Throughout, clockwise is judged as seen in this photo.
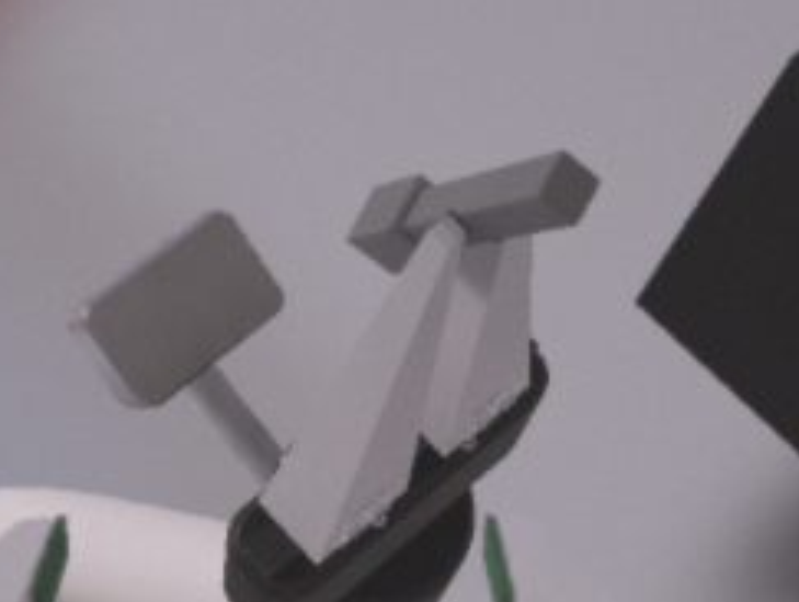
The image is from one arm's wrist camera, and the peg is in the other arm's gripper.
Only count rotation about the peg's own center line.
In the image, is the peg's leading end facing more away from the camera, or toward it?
Toward
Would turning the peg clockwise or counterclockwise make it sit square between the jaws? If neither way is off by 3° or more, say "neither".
Clockwise
